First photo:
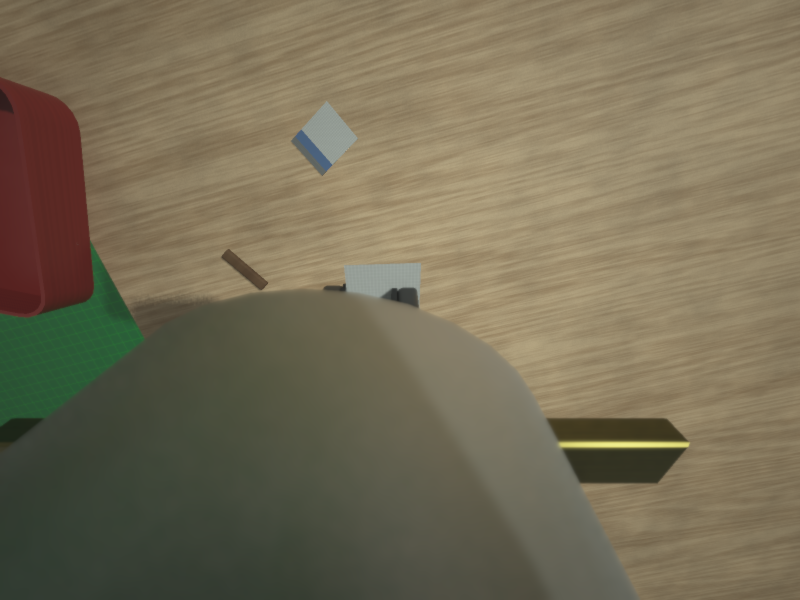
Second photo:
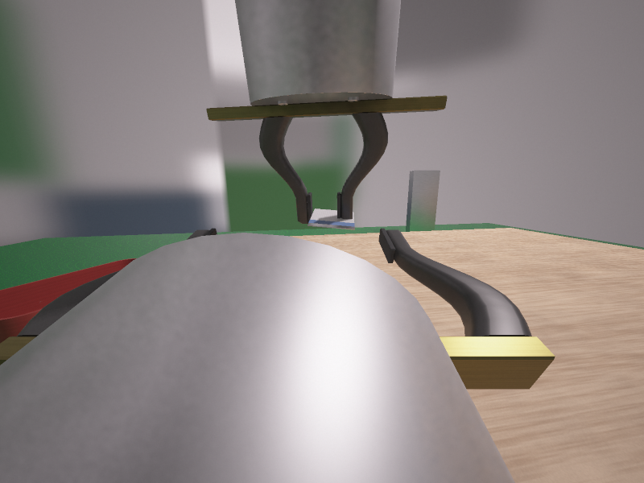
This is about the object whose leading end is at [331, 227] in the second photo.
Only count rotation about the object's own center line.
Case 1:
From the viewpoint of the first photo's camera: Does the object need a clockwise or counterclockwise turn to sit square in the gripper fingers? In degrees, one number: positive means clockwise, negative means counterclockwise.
5
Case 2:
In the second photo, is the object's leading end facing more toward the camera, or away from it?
Toward
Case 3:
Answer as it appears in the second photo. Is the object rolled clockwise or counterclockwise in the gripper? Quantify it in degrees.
Clockwise, 5°
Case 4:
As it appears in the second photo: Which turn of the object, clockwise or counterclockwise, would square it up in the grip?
Counterclockwise
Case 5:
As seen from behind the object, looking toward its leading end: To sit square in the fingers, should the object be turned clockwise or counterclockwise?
Clockwise
